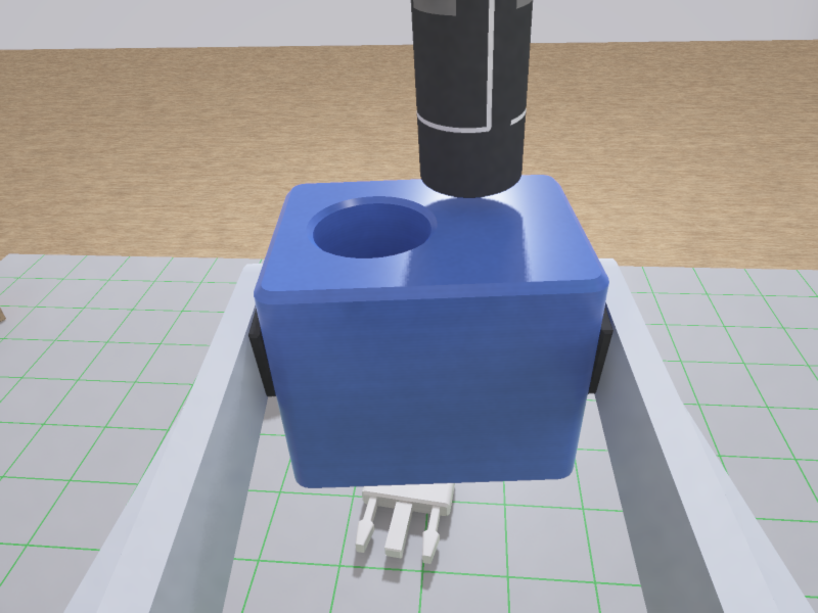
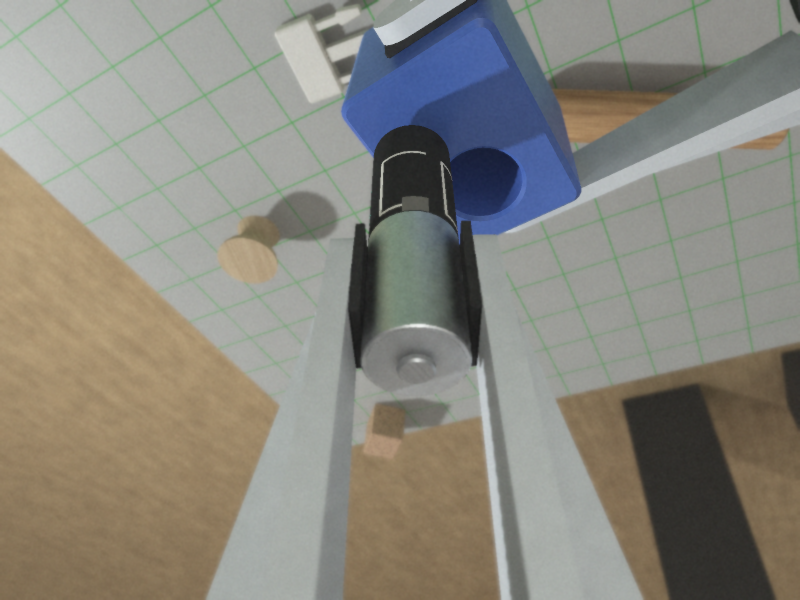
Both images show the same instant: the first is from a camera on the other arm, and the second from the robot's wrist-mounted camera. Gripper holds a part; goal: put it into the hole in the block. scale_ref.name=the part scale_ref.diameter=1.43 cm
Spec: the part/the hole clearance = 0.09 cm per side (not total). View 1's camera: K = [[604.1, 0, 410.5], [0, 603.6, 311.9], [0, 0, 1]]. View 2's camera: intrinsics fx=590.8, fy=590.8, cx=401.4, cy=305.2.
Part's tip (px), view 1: [470, 175]
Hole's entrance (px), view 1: [371, 224]
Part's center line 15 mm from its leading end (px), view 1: [471, 66]
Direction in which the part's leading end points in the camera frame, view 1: [0.06, 0.77, 0.64]
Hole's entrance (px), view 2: [481, 185]
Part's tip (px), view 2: [411, 159]
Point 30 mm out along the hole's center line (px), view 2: [486, 289]
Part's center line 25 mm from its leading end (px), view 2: [413, 242]
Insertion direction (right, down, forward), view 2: [0.07, -0.71, 0.70]
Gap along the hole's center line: 3 mm
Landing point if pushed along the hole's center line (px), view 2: [412, 149]
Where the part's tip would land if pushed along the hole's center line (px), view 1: [470, 196]
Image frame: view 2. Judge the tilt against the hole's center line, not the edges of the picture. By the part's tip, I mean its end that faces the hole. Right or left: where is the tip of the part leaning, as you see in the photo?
left
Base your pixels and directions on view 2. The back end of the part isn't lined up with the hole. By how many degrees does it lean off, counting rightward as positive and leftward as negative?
+4°
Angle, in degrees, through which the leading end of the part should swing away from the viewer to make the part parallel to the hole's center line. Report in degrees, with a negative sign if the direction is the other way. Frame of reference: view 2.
-1
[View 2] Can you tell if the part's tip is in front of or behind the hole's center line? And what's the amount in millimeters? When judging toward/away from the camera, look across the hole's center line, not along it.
8 mm in front
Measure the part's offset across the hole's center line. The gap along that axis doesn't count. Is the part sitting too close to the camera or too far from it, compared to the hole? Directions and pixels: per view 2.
Too close
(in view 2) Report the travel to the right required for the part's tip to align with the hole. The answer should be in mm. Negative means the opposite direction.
+14
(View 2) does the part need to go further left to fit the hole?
no
